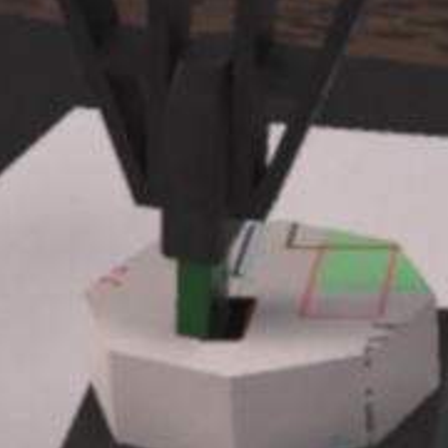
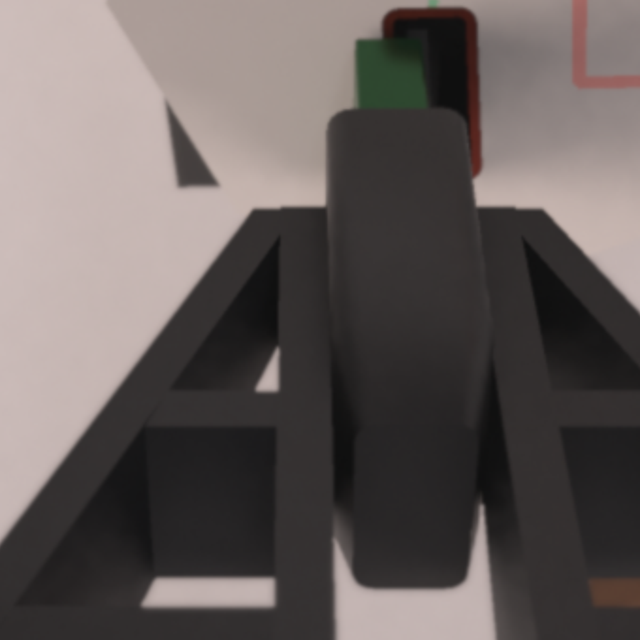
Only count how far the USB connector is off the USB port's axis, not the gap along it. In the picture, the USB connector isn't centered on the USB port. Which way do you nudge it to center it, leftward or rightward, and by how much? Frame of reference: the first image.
Rightward, 3.4 mm
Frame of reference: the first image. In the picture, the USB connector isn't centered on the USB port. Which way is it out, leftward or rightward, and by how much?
Leftward, 3.4 mm
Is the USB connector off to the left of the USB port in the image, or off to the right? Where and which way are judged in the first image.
It's off to the left.
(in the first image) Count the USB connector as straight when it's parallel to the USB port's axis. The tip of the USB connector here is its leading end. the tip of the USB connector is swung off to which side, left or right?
left
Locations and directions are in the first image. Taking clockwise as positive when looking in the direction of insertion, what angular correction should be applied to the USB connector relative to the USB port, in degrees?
-5°
